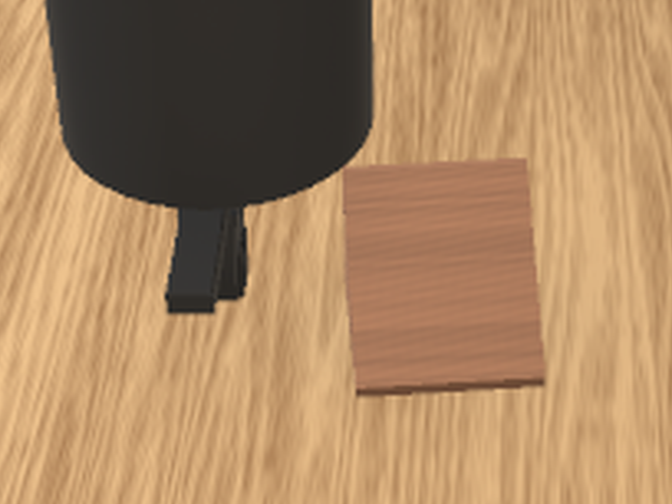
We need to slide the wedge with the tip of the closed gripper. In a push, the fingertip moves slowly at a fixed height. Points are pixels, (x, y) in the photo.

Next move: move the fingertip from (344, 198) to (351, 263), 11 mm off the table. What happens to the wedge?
It slides, and turns counterclockwise by about 40° (seen from above).
